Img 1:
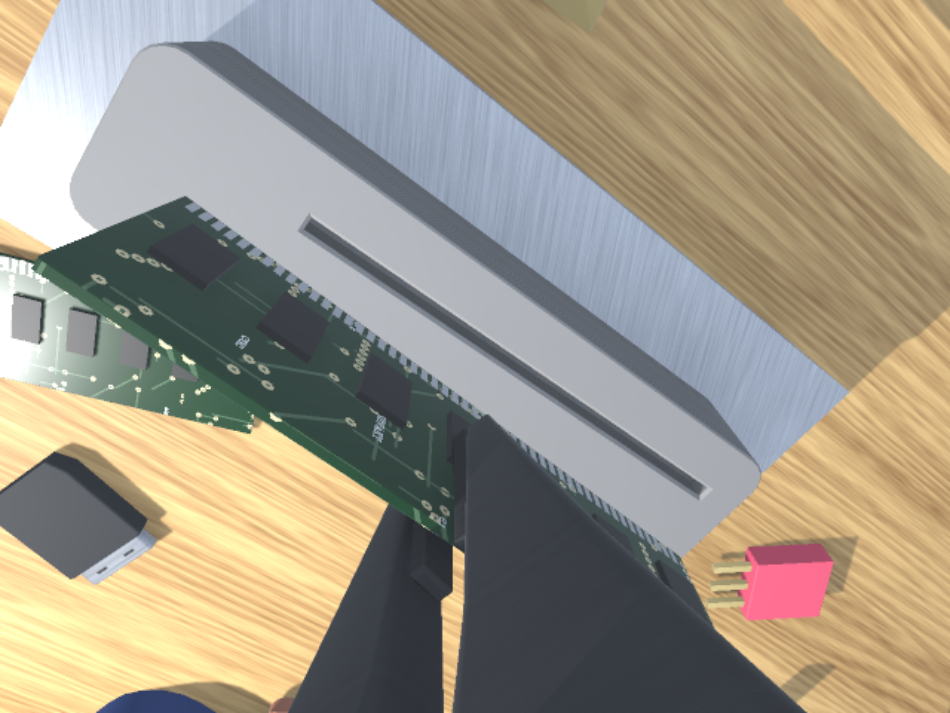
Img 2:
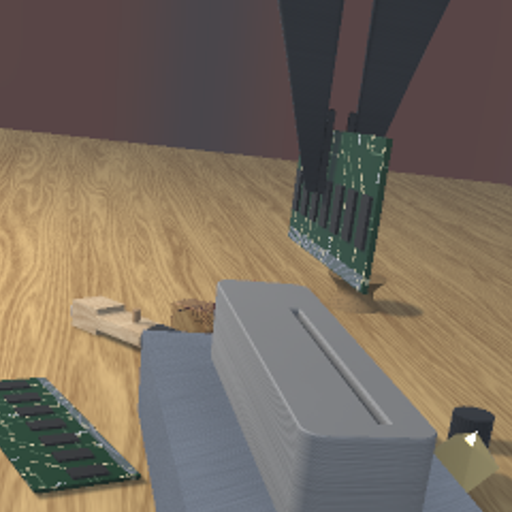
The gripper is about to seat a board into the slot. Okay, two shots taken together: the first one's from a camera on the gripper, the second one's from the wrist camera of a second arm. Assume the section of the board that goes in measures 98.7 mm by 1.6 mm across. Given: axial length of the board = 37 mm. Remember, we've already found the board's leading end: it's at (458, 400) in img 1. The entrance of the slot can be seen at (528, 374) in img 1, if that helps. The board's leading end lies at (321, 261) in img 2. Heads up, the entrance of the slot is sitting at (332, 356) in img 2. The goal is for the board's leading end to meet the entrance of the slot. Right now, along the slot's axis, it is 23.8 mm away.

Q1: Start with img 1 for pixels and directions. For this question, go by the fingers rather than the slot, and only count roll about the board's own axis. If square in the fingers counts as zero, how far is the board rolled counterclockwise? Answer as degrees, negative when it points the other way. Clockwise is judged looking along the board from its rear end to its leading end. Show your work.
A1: Across its leading end, its midline runs from (199, 211) to (666, 551)
Square in the fingers, that would run from (236, 167) to (629, 579)
So it's rolled about 10° counterclockwise
Answer: +10
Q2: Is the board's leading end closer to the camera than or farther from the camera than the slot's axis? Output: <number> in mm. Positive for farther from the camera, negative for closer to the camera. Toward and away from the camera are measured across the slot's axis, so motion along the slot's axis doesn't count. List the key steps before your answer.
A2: Img 1: leading end at (458, 400), slot at (528, 374)
Img 2: leading end at (321, 261), slot at (332, 356)
Let g be the gap along the axis, d the offset away from img 1's camera, and s the offset to the right in img 1
s ≈ -12.8 mm
In img 1 it looks 0.9 mm out along the axis: 0.47 g + 0.88 d + 0.09 s = 0.9
In img 2 it looks 27.1 mm out along the axis: 0.96 g - 0.27 d - 0.12 s = 27.1
Solving: g = 23.7 mm, d = -10.3 mm
Answer: -10.3
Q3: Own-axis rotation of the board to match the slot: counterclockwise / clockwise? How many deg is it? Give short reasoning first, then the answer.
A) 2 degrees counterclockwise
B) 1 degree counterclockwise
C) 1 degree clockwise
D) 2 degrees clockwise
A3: Across its leading end, its midline runs from (199, 211) to (666, 551)
Matched to the slot, that would run from (192, 221) to (673, 544)
So it's rolled about 2° clockwise
Answer: A
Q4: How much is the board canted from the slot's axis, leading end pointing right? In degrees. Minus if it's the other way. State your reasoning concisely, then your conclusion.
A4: Leading end at (458, 400)
10 mm back along its center line: (459, 429)
If it were straight, that would be at (461, 433)
The difference has a component of 1.2 px left
At about 6.91 px/mm, that's 1.2 / 6.91 = 0.2 mm
Its rear end leans asin(0.2 / 10) = 1° that way, so its leading end points right
Answer: +1
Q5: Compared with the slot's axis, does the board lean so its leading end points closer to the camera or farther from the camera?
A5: Farther
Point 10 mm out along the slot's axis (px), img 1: (535, 398)
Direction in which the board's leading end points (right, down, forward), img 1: [-0.03, -0.37, 0.93]
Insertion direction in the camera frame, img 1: [-0.06, -0.43, 0.90]
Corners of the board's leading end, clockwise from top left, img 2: (289, 238), (293, 238), (364, 292), (358, 291)
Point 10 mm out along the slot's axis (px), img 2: (337, 323)
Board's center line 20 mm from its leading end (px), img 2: (331, 191)
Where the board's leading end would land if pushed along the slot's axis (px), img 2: (310, 338)
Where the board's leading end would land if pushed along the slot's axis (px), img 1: (453, 339)
